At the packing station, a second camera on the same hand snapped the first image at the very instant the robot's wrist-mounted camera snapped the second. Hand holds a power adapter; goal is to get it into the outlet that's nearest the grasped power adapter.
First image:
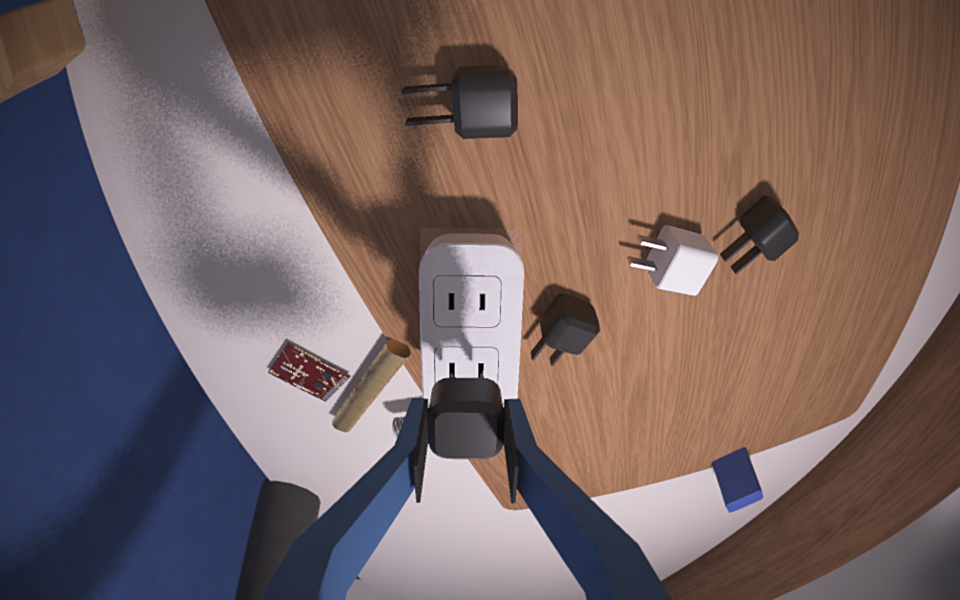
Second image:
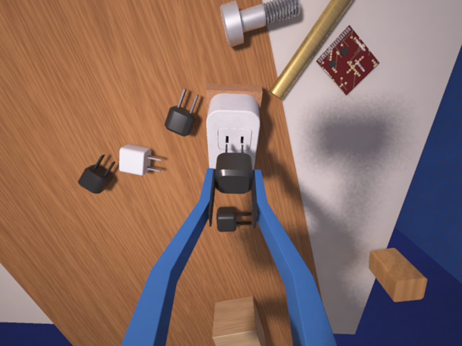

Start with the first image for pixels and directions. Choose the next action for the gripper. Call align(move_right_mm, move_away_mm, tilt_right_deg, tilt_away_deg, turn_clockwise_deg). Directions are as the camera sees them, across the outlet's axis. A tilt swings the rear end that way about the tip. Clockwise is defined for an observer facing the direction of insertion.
align(0.0, 0.2, 0, 0, 0)
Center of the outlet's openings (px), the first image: (466, 370)
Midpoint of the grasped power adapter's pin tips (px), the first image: (466, 379)
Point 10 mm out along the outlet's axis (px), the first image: (466, 380)
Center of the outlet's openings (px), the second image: (234, 139)
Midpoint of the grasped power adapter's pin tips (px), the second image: (234, 147)
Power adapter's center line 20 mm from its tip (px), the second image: (234, 163)
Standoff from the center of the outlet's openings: 9.7 mm
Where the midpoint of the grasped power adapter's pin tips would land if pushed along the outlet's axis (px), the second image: (234, 139)
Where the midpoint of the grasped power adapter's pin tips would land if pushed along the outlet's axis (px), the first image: (466, 369)
